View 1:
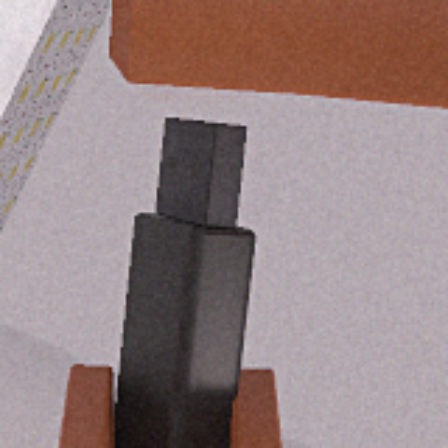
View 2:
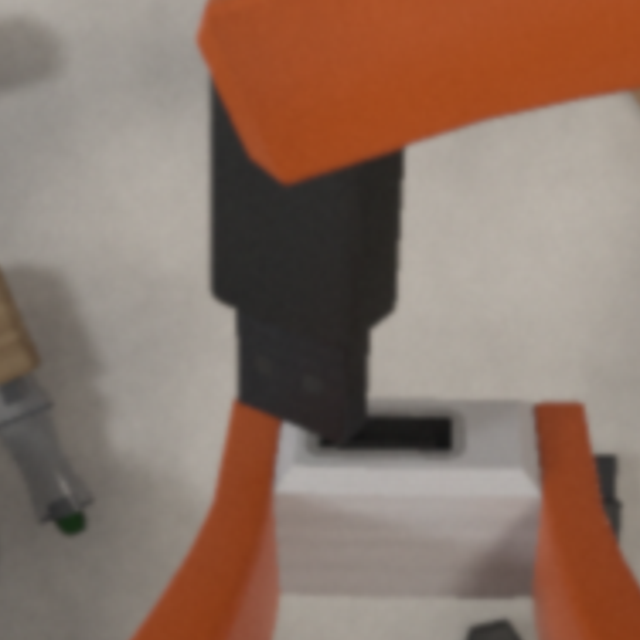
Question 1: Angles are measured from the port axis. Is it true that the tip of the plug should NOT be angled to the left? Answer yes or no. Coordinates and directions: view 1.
no

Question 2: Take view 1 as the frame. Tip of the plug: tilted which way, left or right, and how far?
5° to the right

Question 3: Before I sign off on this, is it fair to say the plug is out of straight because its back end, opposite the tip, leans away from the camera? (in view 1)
No

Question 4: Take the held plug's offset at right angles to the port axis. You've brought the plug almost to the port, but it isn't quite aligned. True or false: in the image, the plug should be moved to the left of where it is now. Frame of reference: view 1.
True

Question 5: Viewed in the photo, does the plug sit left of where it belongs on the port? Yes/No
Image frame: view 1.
No

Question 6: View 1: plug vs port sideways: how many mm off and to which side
1 mm, right

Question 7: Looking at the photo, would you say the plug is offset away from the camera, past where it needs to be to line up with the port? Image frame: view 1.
Yes

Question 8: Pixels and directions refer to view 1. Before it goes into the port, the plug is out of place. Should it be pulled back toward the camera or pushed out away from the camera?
Pulled back

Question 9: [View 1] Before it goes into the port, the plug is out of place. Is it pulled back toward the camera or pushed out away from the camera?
Pushed out
